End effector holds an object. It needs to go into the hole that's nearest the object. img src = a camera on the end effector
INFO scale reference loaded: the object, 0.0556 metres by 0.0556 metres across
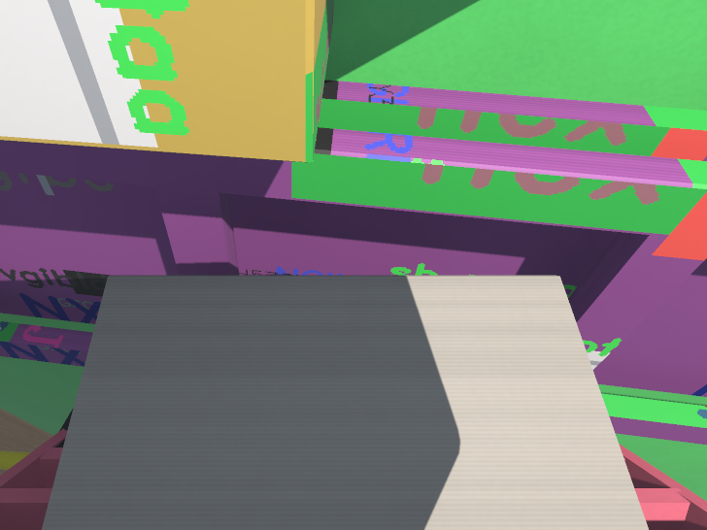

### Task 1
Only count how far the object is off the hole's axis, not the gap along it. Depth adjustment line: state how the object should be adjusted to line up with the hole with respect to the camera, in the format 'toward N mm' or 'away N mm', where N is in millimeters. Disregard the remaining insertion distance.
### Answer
away 1.9 mm
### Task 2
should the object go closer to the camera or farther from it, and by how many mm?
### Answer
farther from the camera, 1.9 mm
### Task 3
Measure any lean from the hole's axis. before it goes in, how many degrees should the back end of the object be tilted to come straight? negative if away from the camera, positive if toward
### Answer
+9°
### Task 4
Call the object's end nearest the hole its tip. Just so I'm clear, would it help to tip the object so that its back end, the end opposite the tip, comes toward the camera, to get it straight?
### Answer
Yes
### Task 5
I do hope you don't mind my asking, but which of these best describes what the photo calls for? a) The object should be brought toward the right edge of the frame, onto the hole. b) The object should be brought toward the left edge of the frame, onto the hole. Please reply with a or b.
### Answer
a
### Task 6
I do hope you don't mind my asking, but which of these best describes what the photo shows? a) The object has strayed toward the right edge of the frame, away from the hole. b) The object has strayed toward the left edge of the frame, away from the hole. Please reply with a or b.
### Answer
b
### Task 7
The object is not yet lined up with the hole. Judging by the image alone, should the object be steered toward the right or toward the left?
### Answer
Toward the right
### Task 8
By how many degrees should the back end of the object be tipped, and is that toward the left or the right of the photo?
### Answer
6°, toward the left.
